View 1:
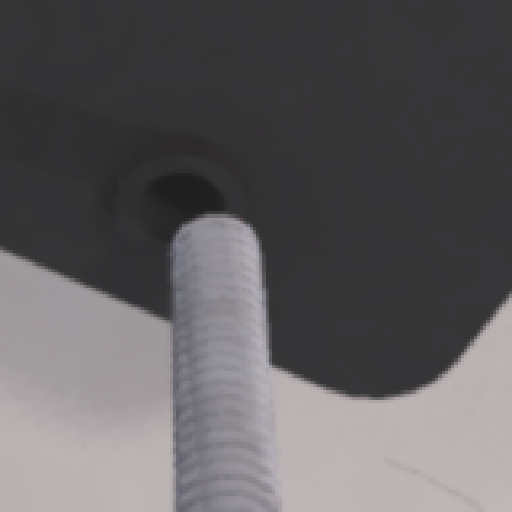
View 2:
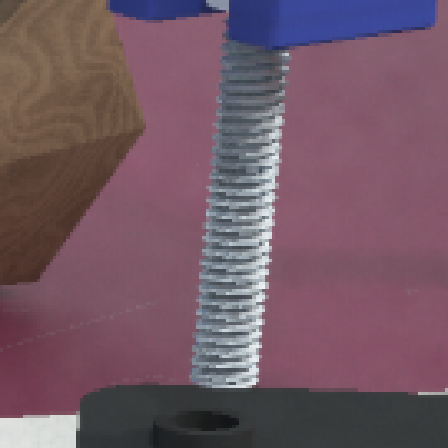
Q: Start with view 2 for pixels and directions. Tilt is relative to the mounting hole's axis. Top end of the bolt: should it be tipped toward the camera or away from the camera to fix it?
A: away
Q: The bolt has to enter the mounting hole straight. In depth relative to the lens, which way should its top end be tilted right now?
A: Away from the lens
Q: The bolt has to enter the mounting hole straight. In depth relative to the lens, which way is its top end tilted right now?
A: Toward the lens
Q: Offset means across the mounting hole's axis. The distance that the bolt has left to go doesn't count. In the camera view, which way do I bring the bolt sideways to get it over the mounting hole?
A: To the left
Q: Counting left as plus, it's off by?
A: -2.0 mm
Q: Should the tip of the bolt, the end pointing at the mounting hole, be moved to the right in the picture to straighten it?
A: Yes
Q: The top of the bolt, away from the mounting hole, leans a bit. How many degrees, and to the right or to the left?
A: 2° to the right
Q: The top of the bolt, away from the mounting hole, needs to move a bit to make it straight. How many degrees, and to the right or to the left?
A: 2° to the left
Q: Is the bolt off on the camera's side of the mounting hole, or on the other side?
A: the camera's side
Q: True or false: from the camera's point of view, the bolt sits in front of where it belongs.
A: True
